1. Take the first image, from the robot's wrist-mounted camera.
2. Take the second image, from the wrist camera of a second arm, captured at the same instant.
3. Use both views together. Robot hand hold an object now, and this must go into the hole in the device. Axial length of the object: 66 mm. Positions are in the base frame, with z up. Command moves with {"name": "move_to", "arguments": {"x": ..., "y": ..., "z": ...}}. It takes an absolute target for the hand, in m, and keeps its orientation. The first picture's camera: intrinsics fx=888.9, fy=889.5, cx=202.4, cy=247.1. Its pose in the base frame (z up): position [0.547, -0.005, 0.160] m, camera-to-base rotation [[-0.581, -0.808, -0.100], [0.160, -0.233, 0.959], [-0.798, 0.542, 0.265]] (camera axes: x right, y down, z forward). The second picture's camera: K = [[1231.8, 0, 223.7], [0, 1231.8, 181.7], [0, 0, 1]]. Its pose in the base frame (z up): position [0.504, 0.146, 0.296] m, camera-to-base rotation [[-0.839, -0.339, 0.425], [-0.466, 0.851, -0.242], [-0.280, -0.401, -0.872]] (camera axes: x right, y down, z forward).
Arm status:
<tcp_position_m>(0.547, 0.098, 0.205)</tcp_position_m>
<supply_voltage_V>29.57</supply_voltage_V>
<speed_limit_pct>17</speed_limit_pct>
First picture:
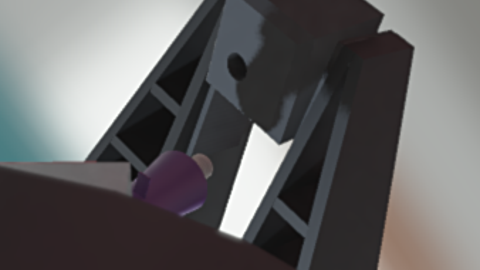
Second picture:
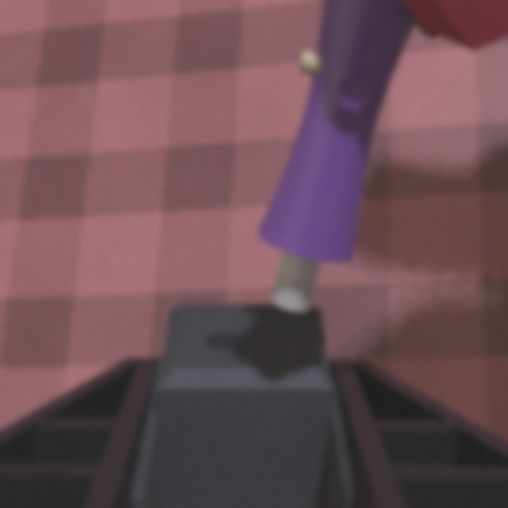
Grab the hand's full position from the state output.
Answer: (0.547, 0.098, 0.205)
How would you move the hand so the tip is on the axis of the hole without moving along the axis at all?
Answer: {"name": "move_to", "arguments": {"x": 0.558, "y": 0.095, "z": 0.199}}
